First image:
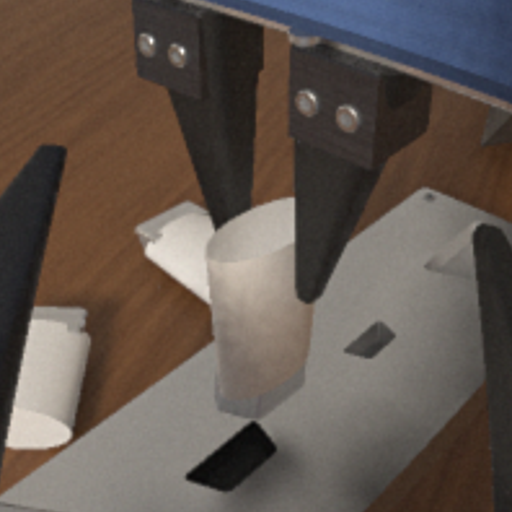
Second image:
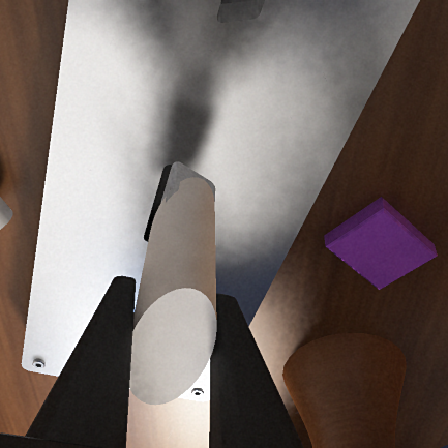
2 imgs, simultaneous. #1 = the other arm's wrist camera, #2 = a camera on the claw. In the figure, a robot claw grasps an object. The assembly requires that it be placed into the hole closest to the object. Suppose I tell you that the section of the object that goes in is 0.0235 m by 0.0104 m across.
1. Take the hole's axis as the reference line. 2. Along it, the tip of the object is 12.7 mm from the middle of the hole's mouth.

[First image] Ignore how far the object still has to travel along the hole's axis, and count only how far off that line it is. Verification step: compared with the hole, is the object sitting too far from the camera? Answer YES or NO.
YES
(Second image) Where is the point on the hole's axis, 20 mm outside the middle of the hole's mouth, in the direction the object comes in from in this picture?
(172, 266)
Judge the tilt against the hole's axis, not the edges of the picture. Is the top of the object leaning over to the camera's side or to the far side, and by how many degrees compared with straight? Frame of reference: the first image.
To the far side, 4 degrees.
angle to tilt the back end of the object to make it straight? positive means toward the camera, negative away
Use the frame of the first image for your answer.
+4°
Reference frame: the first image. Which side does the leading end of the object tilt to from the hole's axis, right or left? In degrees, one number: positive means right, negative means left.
0
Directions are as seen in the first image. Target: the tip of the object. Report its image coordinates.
(265, 393)
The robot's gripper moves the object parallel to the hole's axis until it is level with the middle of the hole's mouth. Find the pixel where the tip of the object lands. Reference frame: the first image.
(264, 432)
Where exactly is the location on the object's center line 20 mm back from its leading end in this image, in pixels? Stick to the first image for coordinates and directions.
(266, 321)
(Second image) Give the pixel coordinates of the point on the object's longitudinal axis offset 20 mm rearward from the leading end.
(177, 269)
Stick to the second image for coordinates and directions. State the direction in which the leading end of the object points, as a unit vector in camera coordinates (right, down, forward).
[0.11, -0.75, 0.65]
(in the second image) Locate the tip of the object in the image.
(183, 209)
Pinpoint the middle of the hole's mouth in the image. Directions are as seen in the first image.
(236, 459)
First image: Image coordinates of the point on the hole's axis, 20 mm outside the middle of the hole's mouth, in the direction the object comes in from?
(235, 396)
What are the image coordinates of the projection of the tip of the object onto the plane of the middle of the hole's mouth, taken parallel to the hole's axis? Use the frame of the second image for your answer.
(184, 172)
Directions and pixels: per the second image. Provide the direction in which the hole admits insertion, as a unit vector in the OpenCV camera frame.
[0.08, -0.79, 0.60]
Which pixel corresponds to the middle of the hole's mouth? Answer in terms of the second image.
(175, 208)
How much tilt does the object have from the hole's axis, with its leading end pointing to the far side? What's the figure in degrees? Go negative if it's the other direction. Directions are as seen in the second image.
3
